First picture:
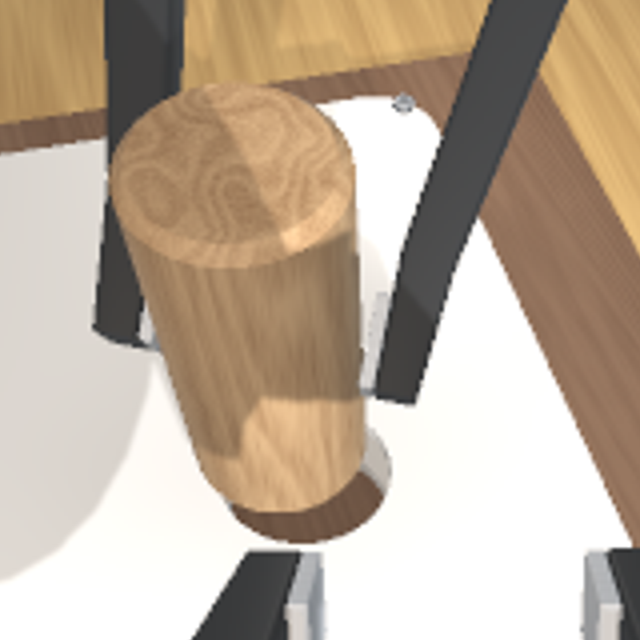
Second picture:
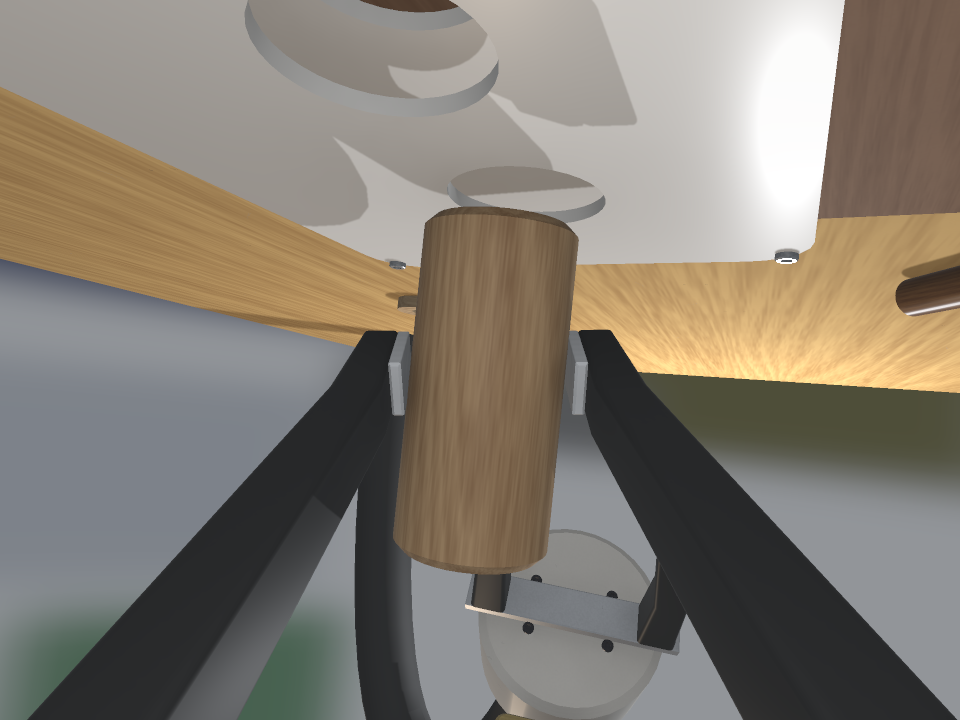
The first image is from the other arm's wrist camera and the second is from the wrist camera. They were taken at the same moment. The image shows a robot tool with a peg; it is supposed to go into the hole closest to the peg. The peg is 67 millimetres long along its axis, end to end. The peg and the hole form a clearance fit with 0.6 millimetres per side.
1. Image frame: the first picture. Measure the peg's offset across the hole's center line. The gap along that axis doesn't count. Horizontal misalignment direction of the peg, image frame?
left
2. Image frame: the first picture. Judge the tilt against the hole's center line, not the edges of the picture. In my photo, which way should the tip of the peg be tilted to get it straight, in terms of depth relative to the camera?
Toward the camera
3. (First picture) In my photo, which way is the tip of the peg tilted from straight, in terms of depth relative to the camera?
Away from the camera
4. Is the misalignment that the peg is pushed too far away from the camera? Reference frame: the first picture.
Yes
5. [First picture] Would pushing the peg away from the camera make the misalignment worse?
Yes
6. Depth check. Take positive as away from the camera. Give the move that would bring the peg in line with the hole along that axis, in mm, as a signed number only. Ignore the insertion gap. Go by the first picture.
-2
